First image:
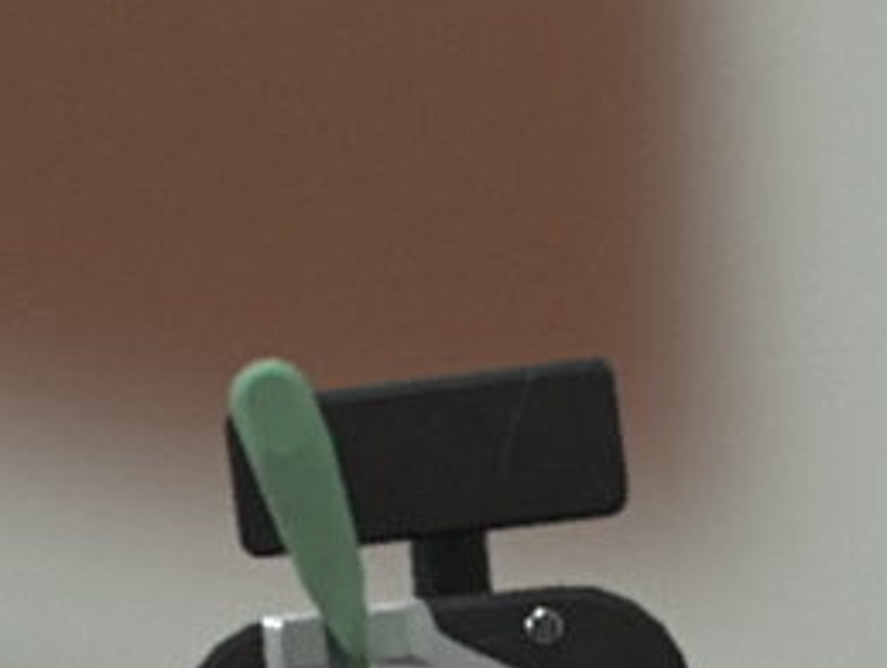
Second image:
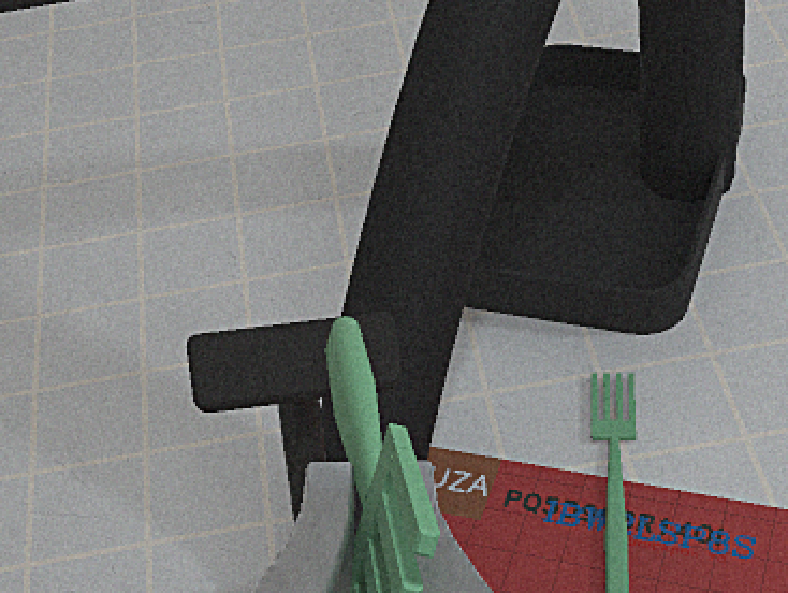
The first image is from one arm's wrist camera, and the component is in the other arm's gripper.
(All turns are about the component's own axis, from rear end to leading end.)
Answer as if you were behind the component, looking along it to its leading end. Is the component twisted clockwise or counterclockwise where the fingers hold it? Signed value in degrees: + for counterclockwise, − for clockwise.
-17
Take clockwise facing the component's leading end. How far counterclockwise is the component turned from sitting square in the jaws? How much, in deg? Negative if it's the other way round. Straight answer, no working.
17
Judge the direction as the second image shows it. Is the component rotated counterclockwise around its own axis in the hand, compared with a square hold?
no
